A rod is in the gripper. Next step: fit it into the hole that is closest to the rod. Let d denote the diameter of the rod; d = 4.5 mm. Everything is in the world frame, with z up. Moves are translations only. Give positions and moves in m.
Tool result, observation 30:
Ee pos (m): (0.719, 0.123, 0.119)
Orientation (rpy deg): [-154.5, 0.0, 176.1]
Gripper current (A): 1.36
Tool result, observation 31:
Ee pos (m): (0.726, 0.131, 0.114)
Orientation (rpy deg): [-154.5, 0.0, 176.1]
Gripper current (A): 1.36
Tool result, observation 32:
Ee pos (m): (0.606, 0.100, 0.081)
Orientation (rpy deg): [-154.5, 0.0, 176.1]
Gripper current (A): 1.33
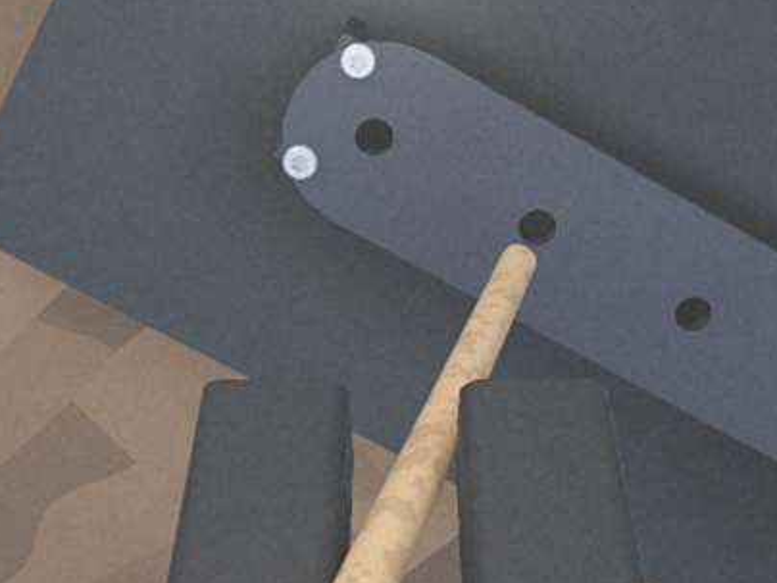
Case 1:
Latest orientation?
[-154.5, 0.0, 176.1]
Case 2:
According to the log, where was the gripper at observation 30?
(0.719, 0.123, 0.119)
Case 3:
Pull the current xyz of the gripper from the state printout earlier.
(0.606, 0.100, 0.081)
